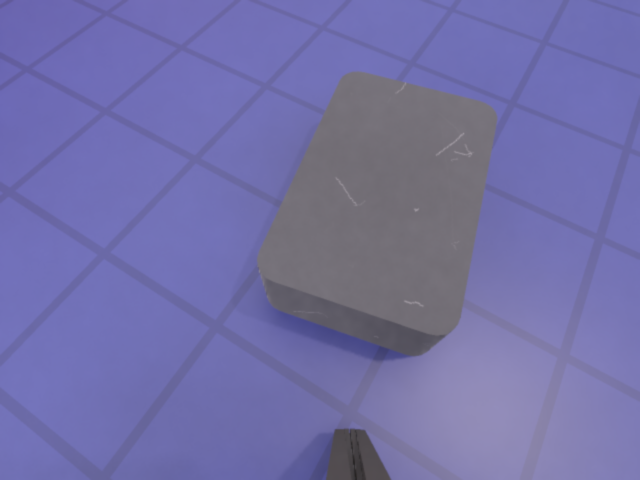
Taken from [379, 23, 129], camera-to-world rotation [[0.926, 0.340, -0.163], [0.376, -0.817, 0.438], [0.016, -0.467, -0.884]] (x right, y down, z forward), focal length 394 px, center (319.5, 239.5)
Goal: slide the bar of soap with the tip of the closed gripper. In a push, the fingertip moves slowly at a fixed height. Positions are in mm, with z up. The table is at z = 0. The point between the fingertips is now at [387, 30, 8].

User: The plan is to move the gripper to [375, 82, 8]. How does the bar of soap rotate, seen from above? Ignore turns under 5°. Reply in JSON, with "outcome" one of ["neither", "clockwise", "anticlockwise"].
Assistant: {"outcome": "neither"}

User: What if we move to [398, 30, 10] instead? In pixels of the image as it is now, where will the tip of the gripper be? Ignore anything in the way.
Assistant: [389, 452]

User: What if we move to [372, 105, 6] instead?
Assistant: [380, 208]
